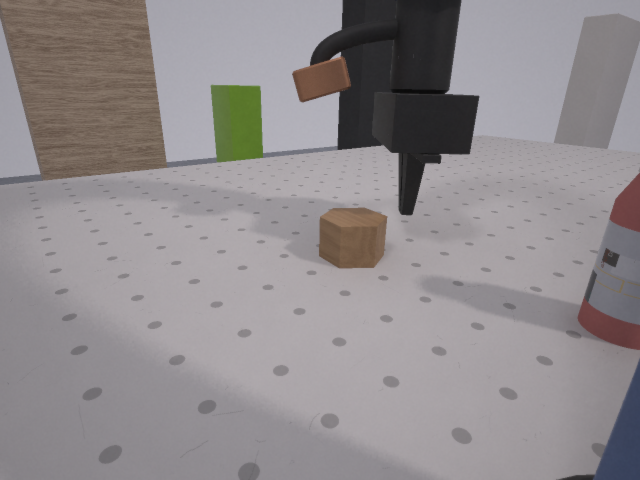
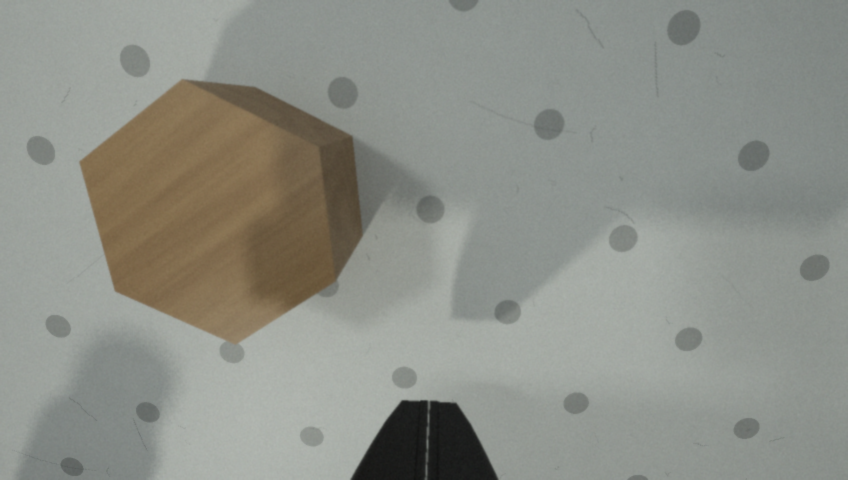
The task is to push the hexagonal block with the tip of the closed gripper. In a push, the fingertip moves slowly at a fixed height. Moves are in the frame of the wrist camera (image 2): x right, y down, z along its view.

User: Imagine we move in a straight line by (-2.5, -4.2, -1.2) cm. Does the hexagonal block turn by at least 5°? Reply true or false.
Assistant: true

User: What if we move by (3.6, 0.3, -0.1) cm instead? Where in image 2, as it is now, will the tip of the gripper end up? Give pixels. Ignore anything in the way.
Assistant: (578, 429)

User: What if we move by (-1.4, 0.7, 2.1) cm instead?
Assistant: (378, 412)
